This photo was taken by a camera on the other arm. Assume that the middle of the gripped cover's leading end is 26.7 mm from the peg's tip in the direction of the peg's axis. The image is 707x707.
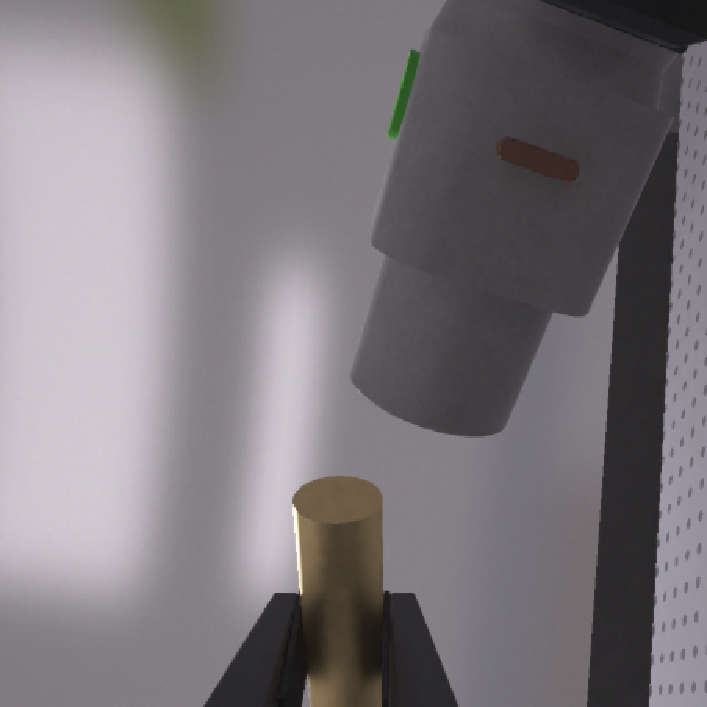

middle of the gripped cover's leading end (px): (428,396)
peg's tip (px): (337,498)
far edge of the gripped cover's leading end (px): (422,367)
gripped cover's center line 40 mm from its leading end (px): (547,58)
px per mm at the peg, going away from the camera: 3.2
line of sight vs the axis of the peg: 58 deg
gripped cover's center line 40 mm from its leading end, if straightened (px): (437,39)
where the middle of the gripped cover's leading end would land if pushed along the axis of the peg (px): (424,560)
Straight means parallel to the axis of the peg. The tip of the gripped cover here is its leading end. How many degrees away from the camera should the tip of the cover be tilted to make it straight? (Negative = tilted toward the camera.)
2°
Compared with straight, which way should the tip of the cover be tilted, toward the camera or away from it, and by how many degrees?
Away from the camera, 2°
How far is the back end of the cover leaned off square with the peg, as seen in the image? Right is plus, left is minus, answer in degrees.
17°
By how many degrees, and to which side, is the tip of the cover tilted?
17° to the left
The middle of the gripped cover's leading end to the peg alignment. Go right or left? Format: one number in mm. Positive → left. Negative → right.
13.6
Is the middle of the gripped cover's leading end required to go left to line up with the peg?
yes
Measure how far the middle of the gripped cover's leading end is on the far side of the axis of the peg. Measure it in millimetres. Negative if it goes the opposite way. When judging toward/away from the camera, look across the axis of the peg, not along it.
-17.6
